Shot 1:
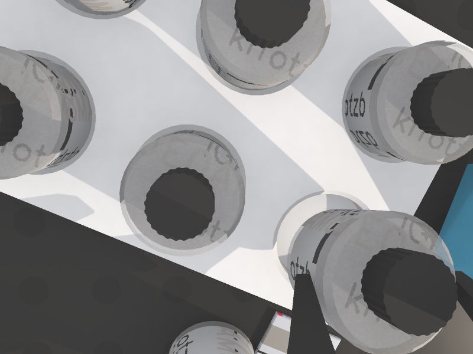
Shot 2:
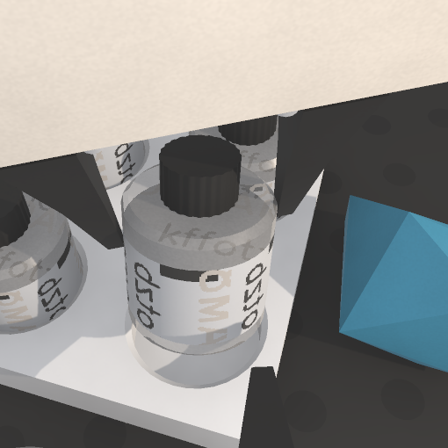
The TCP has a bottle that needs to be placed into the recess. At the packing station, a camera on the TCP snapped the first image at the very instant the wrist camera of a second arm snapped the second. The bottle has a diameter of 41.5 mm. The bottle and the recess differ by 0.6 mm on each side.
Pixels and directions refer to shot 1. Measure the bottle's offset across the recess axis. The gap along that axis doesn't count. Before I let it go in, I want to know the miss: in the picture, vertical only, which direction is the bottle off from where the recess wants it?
Down

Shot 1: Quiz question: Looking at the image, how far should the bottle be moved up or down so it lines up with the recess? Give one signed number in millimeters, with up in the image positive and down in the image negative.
+2.6 mm

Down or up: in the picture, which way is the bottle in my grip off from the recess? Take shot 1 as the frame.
down

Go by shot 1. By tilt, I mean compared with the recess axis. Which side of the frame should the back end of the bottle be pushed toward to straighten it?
Left

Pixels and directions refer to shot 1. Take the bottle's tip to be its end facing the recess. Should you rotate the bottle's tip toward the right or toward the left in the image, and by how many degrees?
Toward the right, 4°

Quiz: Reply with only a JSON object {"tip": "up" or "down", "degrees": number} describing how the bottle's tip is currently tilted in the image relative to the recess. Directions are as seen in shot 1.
{"tip": "down", "degrees": 13}
